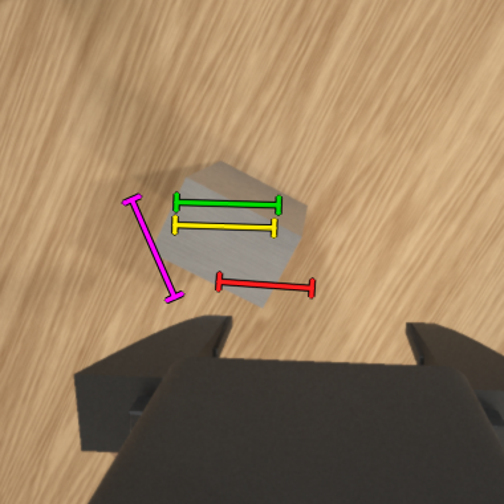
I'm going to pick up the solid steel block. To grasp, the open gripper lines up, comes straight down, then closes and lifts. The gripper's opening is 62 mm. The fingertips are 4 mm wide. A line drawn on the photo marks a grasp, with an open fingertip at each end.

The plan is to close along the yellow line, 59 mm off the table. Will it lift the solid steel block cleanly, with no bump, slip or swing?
No
